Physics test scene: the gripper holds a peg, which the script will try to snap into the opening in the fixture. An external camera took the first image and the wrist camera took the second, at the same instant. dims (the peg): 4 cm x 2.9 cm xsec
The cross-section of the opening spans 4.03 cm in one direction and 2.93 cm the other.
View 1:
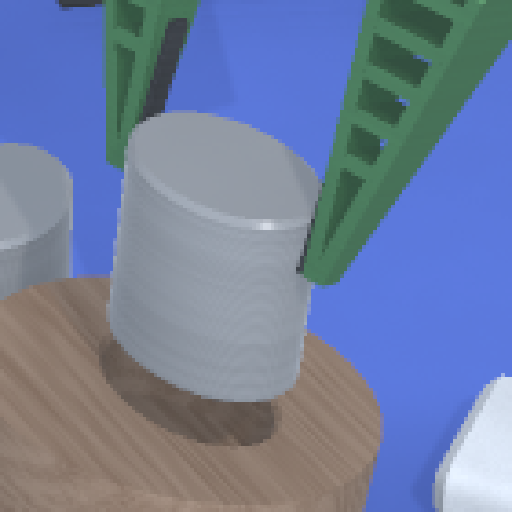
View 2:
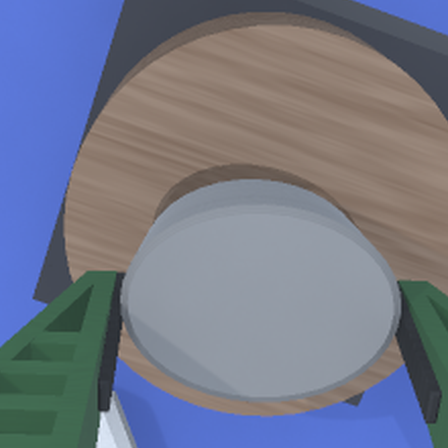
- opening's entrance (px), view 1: [188, 384]
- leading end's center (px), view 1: [202, 345]
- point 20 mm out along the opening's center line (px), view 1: [210, 291]
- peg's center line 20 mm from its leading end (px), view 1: [213, 257]
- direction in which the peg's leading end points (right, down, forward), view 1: [-0.07, 0.86, 0.51]
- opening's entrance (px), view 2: [259, 247]
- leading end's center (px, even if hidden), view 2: [252, 258]
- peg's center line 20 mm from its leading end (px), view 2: [255, 279]
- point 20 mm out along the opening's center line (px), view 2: [264, 283]
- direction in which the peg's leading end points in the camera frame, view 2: [0.06, -0.23, 0.97]
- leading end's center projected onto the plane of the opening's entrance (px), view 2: [250, 241]
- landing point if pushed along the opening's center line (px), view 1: [191, 390]

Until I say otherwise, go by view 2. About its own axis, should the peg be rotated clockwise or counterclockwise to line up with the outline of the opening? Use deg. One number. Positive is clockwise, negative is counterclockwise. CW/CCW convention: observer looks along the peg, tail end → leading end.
17

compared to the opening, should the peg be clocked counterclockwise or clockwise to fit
clockwise

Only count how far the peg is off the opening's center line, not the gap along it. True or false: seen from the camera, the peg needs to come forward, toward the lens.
False

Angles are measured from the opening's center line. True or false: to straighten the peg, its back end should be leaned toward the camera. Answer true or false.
false

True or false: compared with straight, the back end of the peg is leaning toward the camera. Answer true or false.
true
